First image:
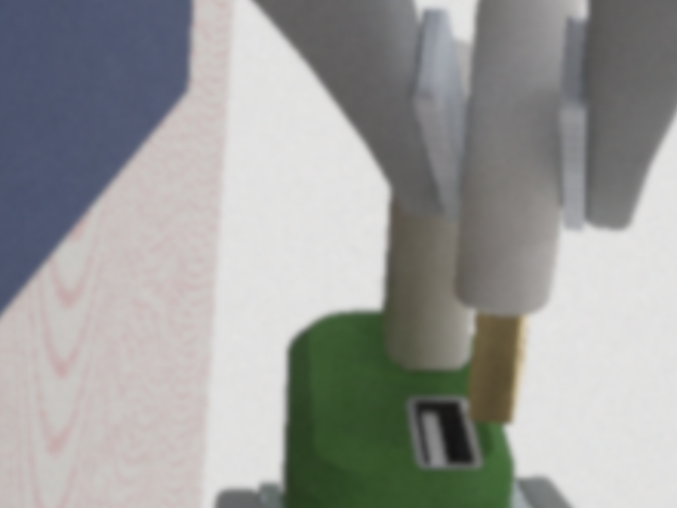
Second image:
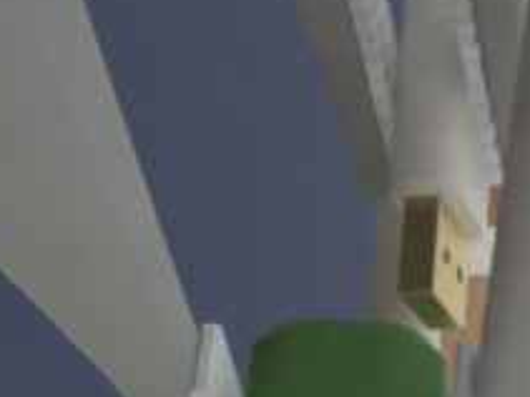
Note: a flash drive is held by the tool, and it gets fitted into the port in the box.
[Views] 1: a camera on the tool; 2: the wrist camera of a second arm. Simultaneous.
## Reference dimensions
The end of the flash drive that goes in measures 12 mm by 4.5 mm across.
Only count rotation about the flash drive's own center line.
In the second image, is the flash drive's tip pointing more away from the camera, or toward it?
toward

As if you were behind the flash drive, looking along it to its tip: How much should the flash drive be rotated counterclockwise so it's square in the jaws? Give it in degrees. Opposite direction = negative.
0

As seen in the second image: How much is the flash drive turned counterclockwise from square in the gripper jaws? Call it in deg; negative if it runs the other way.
0
